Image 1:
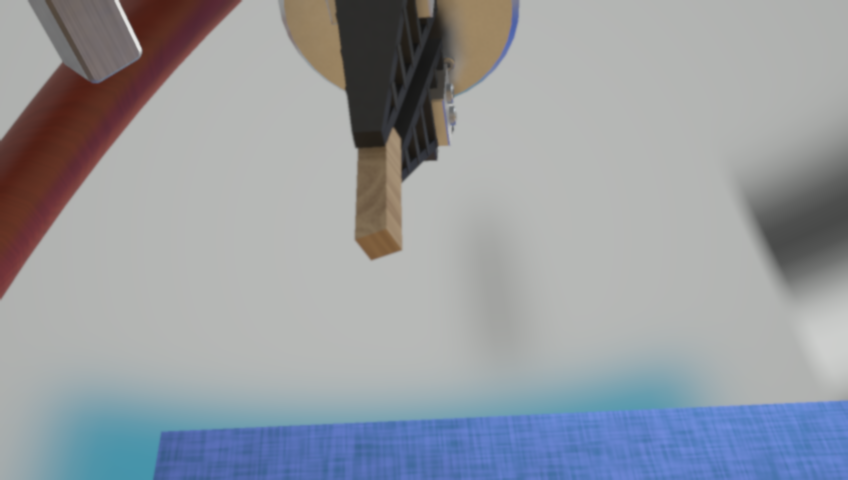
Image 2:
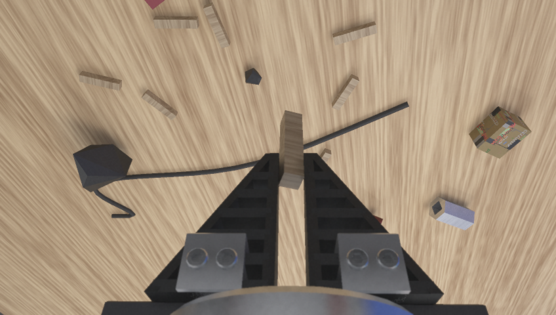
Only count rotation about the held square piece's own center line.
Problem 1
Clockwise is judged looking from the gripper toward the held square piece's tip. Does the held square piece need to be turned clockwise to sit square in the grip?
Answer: no
